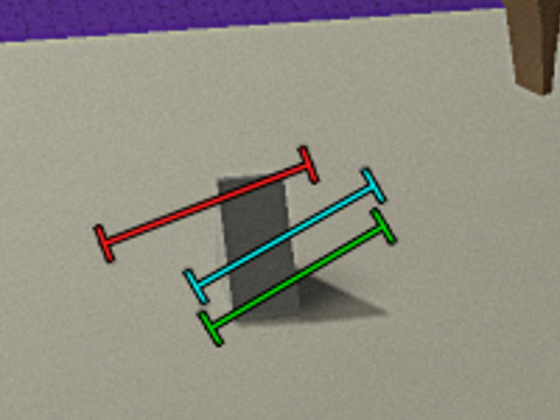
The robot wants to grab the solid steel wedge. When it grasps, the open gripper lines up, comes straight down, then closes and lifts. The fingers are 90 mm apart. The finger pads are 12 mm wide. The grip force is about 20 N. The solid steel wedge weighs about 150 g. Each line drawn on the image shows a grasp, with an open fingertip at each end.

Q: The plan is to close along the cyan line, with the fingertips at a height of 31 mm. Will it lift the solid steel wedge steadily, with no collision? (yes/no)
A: no
